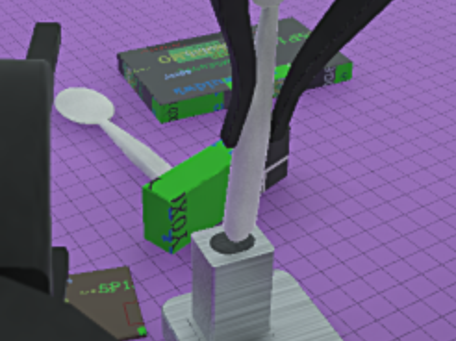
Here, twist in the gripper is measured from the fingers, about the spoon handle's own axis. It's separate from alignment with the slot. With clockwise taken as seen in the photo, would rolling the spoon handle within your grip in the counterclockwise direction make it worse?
Yes
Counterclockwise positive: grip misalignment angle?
+20°
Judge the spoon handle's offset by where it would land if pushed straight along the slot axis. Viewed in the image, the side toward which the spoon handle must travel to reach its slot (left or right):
Left
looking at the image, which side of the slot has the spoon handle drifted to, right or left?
right
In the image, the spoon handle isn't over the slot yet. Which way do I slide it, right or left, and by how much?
Left, 1.6 mm
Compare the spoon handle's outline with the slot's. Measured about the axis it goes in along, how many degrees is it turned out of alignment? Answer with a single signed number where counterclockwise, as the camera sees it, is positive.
+20 degrees
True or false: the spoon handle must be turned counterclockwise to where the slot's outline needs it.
False
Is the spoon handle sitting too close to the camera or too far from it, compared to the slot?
Too close
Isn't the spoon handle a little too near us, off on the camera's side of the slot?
Yes
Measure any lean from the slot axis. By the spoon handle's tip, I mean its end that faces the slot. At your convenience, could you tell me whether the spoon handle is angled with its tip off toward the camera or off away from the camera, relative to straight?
Toward
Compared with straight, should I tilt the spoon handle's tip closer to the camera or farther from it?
Farther from the camera.
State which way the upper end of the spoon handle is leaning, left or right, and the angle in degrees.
Right, 5 degrees
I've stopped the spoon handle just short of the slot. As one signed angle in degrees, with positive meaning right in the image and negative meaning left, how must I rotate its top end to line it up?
-5°
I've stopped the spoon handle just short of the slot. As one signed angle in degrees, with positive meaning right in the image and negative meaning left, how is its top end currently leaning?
5°
